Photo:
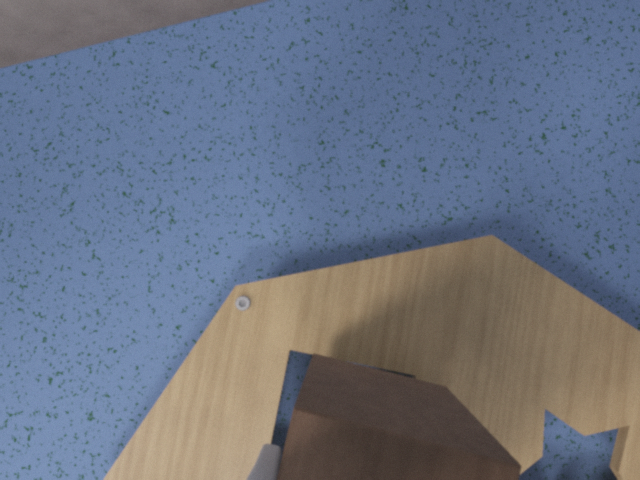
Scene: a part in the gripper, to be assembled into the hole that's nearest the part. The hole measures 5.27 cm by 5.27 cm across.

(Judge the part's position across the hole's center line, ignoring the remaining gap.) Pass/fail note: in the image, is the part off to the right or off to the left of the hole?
Off to the right

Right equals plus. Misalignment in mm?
8.3 mm

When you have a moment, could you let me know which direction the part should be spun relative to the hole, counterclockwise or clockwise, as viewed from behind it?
Counterclockwise

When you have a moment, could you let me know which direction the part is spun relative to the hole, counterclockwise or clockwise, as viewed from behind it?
Clockwise

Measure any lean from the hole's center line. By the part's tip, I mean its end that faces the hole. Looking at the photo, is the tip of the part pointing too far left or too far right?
It's pointing too far right.

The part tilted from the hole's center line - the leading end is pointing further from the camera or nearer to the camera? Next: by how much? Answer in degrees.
further, 1.0°

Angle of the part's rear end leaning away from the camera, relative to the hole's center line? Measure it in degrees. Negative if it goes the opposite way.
-1.0
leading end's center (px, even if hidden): (363,436)
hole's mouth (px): (340,427)
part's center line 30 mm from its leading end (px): (369,473)
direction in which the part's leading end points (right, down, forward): [0.05, 0.09, 0.99]
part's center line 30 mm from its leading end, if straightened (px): (374,474)
